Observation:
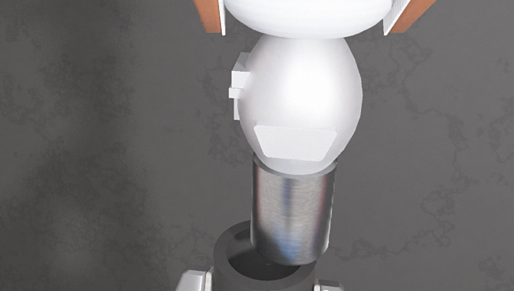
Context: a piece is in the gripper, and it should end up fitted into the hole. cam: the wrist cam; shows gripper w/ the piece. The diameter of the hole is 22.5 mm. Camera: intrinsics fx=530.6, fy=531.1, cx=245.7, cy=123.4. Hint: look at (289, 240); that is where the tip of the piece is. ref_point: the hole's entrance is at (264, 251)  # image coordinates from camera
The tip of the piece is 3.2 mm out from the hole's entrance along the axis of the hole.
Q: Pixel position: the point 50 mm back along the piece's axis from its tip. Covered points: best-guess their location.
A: (300, 76)
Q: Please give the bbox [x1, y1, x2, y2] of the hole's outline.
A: [225, 226, 304, 280]
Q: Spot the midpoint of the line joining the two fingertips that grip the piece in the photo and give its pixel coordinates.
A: (304, 23)
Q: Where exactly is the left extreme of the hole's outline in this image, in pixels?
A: (226, 248)
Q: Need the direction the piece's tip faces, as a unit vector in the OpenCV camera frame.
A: [-0.02, 0.90, 0.43]
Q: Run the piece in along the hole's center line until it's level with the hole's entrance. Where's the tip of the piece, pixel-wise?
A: (288, 249)
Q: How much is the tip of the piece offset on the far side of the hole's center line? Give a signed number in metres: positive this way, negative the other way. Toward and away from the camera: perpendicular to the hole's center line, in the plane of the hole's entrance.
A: 0.002
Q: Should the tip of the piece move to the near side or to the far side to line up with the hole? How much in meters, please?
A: near side, 0.002 m
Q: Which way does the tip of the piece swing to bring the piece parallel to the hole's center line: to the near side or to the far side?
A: far side
